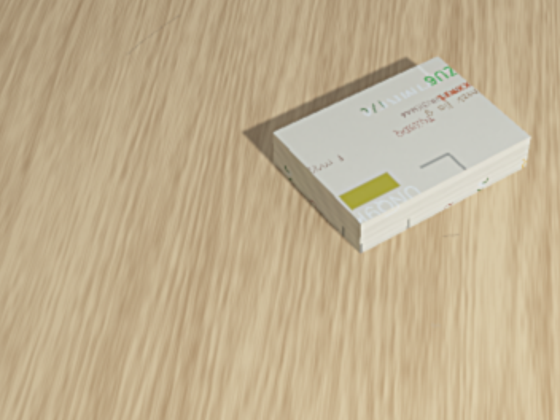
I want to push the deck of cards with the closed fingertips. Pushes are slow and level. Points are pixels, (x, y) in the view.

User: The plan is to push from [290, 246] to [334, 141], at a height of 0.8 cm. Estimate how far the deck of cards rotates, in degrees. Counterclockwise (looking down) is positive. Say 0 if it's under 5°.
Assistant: -24
